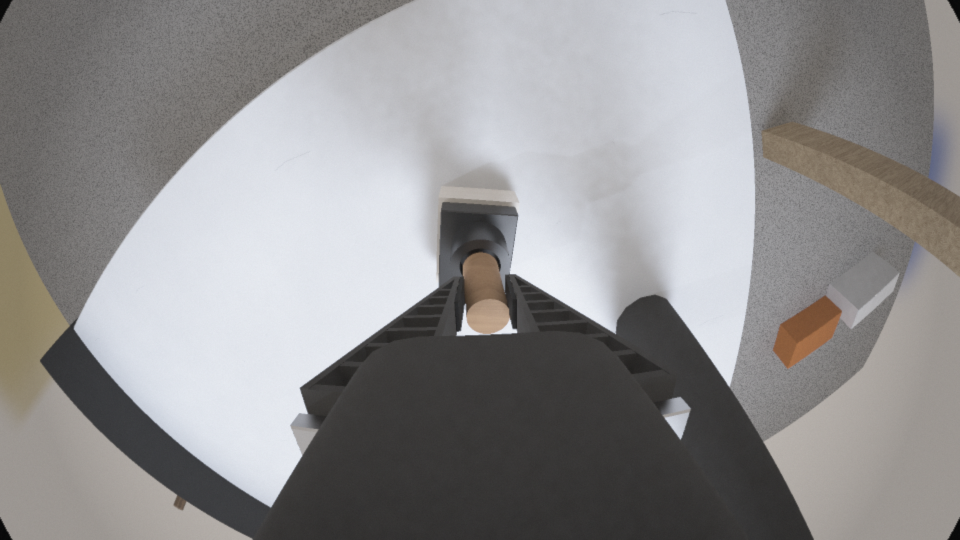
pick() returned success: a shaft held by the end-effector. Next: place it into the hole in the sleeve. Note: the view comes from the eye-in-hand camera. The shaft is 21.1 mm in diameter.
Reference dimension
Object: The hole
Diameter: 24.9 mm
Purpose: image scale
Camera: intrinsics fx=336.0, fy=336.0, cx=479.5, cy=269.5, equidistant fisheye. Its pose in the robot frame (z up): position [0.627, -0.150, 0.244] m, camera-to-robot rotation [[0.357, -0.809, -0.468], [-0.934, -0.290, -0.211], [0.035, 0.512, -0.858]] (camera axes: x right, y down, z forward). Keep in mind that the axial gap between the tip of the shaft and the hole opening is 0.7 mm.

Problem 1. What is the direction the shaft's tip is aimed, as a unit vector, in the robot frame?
[-0.04, 0.03, -1.00]
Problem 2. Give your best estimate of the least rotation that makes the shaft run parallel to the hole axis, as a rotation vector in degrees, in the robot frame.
[-2, -2, 0]
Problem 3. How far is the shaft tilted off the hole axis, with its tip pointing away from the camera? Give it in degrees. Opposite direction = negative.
1
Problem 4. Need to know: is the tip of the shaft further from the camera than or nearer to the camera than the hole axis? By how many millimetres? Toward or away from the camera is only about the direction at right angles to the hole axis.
Further, 0.6 mm
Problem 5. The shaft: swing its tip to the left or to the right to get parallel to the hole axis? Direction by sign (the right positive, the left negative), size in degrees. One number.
3
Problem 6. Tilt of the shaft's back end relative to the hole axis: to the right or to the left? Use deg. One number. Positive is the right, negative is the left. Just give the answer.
3
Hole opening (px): (480, 266)
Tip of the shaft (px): (480, 268)
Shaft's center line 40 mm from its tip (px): (486, 307)
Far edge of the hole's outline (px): (481, 284)
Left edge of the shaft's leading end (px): (462, 270)
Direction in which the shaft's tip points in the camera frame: [-0.08, -0.49, 0.87]
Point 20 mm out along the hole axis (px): (481, 285)
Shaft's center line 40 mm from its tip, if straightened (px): (483, 309)
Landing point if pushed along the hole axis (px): (480, 267)
